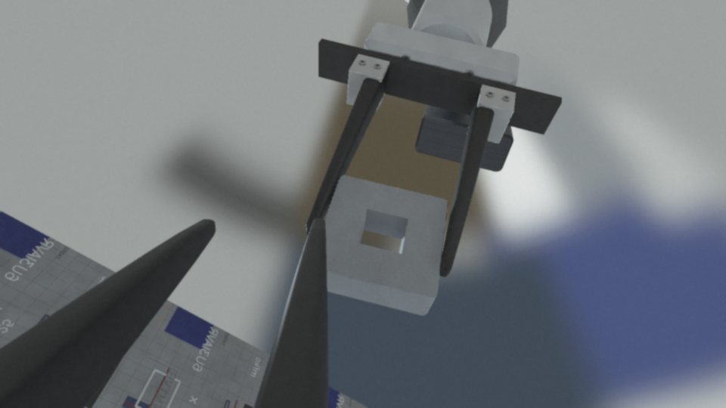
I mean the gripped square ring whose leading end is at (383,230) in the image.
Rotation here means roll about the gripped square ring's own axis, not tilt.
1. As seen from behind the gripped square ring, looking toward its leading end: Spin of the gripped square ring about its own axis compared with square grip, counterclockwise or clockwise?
clockwise
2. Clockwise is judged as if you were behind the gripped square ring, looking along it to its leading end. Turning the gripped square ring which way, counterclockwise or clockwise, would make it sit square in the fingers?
counterclockwise
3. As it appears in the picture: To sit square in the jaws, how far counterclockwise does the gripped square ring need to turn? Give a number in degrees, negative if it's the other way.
-4
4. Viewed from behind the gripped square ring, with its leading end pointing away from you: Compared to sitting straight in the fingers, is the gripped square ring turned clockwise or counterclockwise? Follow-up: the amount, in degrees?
clockwise, 4 degrees
